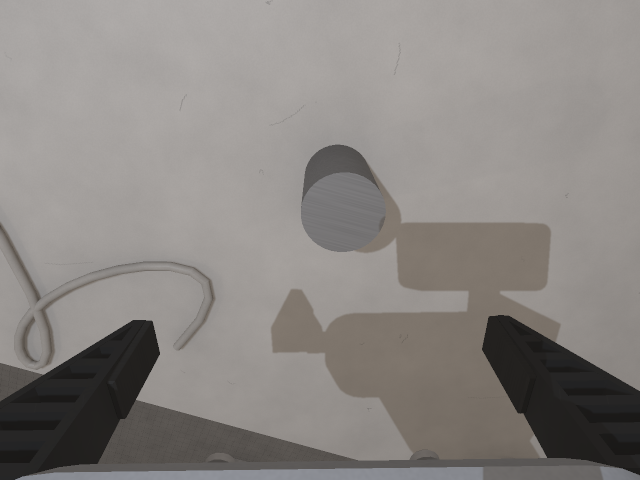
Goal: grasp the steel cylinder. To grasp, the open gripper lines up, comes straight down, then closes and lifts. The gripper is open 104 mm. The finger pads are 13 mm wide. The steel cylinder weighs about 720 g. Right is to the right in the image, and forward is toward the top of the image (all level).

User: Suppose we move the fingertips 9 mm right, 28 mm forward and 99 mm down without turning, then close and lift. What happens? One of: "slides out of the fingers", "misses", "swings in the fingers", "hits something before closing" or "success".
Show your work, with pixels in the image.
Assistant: Open fingertips: [236, 170] and [438, 167]
Their height above the table: 49 mm
Way in: clear.
The fingers overlap it by 17 mm from their tips.
They meet a corner or a slope.
That's too steep for friction to hold.
Answer: slides out of the fingers
